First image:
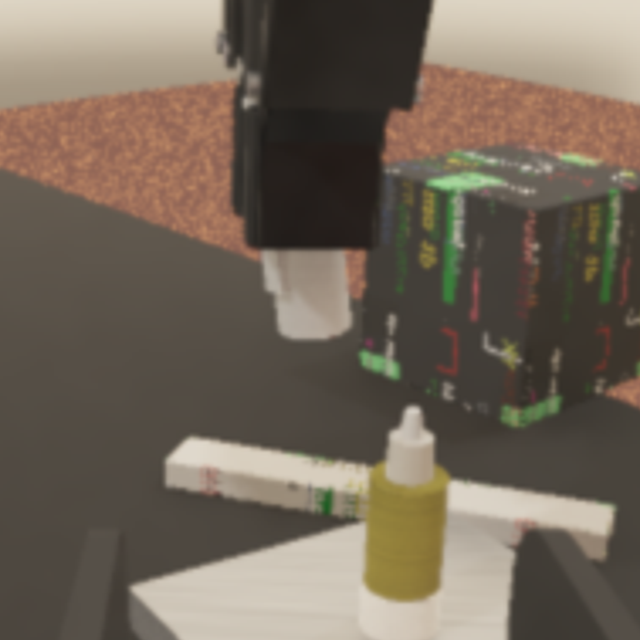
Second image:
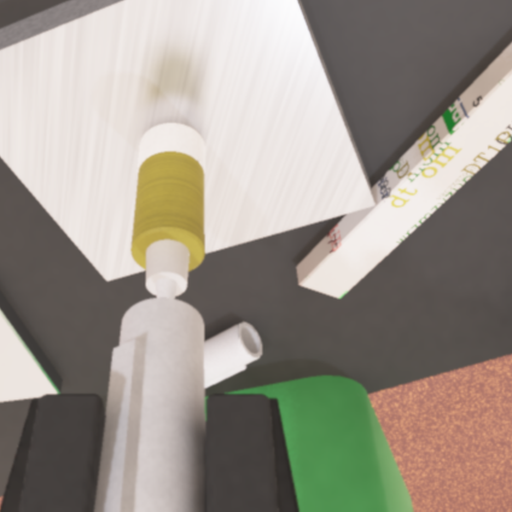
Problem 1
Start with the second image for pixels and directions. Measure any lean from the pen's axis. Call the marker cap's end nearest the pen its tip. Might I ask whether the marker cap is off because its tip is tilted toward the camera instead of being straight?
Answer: No
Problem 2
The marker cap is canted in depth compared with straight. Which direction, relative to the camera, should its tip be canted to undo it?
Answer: Toward the camera
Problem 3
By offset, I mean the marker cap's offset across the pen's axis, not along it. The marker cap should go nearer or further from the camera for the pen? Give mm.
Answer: Further, 19.7 mm.
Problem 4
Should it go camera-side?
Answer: No.
